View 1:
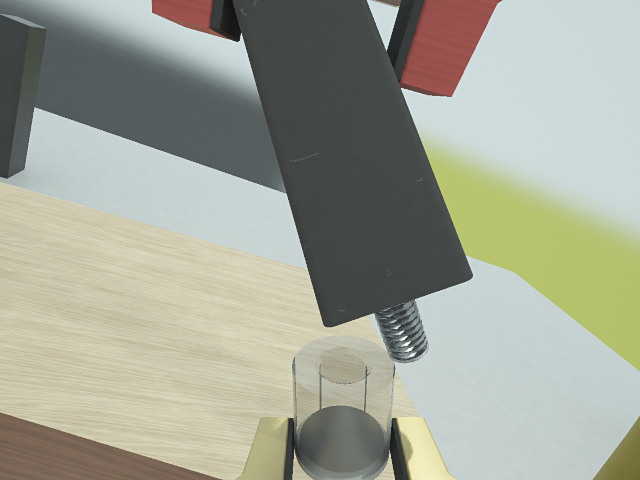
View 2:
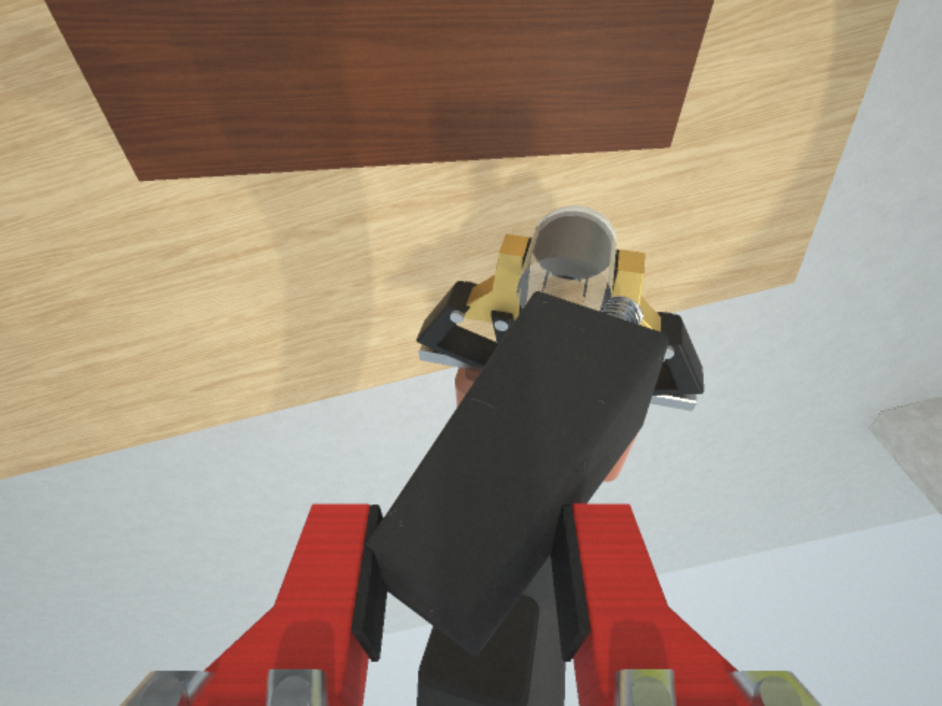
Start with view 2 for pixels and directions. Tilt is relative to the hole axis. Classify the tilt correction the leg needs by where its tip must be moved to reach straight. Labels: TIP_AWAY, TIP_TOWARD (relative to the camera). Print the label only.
TIP_TOWARD

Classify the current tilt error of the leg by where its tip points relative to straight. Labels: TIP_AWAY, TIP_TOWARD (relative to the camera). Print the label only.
TIP_AWAY

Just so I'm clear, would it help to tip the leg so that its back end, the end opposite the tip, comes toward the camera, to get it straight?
No

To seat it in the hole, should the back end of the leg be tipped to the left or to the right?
right

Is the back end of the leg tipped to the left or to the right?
left

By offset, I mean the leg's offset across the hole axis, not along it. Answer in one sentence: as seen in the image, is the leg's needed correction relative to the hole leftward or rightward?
Its needed correction is leftward.

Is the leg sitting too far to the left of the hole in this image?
No
